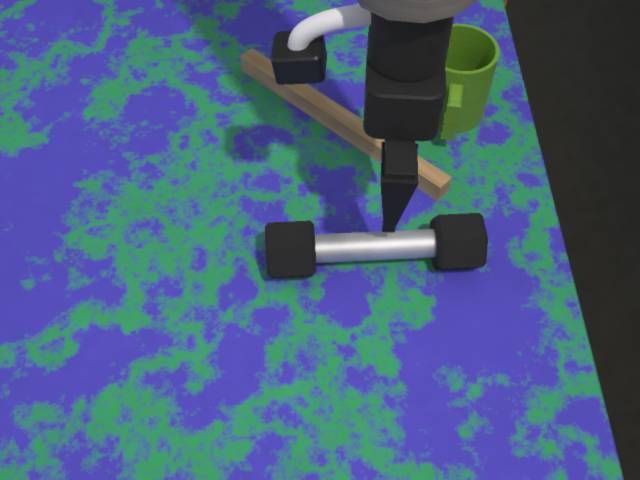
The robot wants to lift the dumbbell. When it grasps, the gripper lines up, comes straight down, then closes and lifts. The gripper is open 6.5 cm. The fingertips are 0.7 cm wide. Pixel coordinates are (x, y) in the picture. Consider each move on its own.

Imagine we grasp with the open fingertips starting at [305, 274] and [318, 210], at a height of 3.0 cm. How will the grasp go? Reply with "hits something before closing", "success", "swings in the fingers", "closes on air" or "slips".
slips

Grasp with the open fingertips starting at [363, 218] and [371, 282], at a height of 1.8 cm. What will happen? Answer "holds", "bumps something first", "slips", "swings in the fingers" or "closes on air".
holds

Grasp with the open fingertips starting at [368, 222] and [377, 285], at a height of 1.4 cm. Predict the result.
It's held firmly, and lifts cleanly.

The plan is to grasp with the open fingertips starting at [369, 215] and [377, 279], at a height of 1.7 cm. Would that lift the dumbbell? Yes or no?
Yes
